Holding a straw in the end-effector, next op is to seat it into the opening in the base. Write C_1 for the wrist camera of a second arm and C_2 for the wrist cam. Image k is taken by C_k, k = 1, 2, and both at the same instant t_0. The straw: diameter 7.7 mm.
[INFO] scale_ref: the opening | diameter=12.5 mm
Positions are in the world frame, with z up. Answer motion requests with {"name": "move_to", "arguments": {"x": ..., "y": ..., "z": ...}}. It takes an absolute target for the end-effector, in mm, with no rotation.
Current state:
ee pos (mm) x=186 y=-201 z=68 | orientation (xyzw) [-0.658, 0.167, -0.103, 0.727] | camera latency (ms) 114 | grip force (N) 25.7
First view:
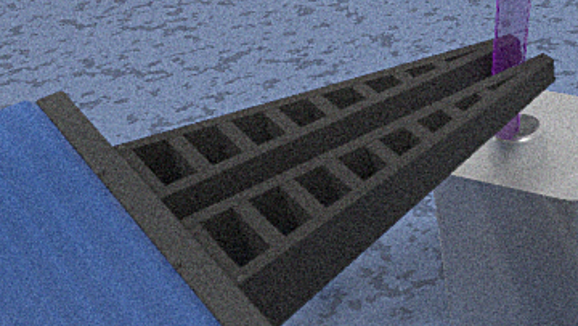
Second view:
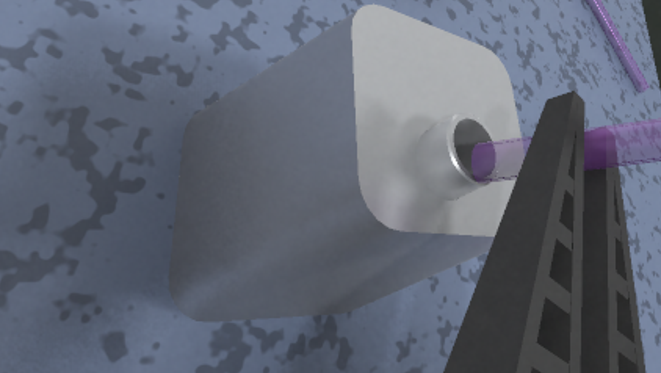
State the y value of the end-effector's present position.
-201
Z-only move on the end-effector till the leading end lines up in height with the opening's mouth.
{"name": "move_to", "arguments": {"x": 186, "y": -201, "z": 67}}
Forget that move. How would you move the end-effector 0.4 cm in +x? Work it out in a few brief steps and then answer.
Now at x=186 y=-201 z=68
Move by x=4 y=0 z=0
x: 186 + 4 = 190
y: -201 + 0 = -201
z: 68 + 0 = 68
Final answer: {"name": "move_to", "arguments": {"x": 190, "y": -201, "z": 68}}
